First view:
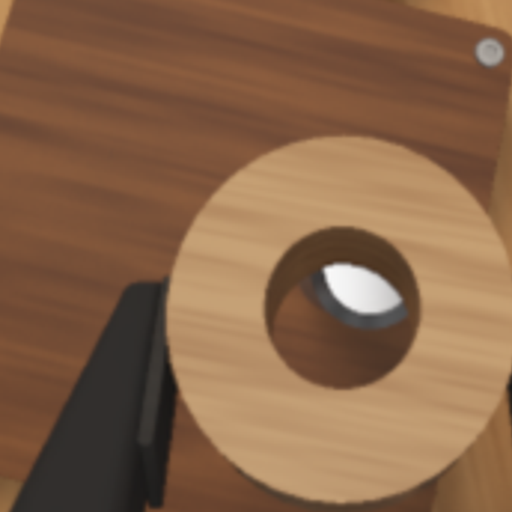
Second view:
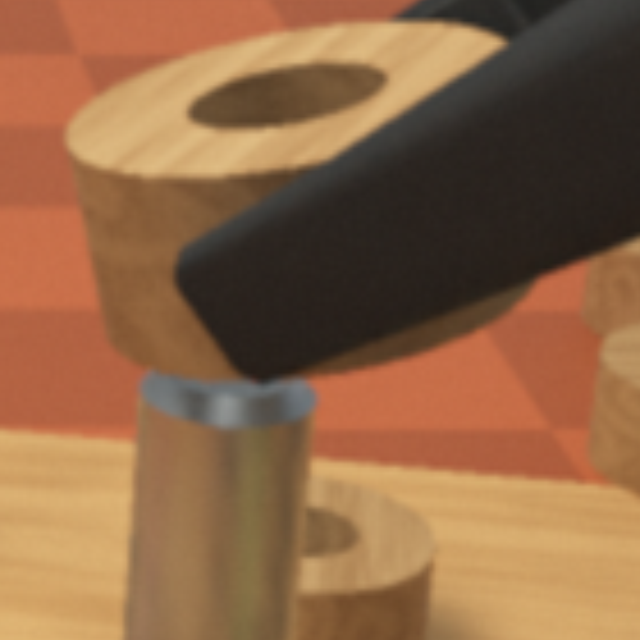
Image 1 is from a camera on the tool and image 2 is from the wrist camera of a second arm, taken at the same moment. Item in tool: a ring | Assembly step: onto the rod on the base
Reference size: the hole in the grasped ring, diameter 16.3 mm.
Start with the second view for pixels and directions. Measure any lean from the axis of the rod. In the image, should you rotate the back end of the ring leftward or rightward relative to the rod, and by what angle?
Rightward, 14°
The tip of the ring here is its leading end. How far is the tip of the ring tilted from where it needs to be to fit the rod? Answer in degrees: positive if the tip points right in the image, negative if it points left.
+14°
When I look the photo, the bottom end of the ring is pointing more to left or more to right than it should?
right
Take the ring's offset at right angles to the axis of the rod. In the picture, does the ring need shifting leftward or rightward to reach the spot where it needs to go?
It needs shifting leftward.
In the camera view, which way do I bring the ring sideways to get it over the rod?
To the left
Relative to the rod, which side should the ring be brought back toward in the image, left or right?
Left
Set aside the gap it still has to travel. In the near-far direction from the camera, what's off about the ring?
It's too near the camera.
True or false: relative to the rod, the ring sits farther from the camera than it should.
False
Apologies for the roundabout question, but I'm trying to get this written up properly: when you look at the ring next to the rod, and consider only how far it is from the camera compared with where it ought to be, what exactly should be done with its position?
Move it farther from the camera
